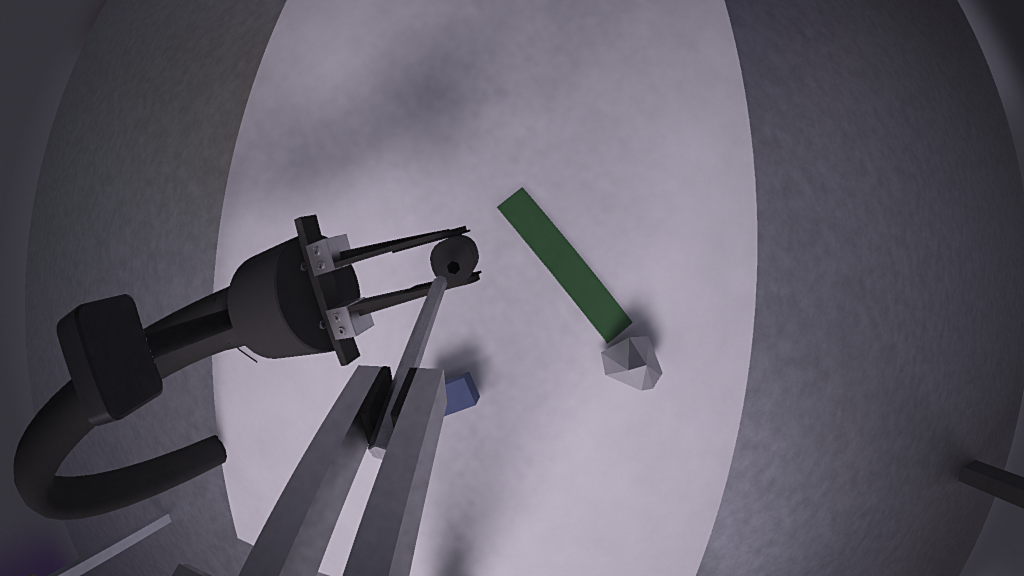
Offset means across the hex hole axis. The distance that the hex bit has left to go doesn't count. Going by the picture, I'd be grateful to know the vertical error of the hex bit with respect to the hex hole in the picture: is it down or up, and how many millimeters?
Down, 3.7 mm
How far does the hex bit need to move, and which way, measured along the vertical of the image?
3.7 mm toward the top
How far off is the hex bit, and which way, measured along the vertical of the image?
3.7 mm toward the bottom
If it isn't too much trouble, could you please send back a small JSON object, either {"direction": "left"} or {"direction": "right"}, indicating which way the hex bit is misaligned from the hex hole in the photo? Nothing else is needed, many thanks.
{"direction": "left"}
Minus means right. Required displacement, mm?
-3.6 mm
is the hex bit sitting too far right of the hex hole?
no
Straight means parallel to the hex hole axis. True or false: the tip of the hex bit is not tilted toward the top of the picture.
False
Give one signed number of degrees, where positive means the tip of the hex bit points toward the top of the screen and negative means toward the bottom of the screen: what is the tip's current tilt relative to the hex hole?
15.1
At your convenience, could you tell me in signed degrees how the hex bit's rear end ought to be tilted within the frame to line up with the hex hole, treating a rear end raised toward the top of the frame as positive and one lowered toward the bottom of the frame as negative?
+15.1°
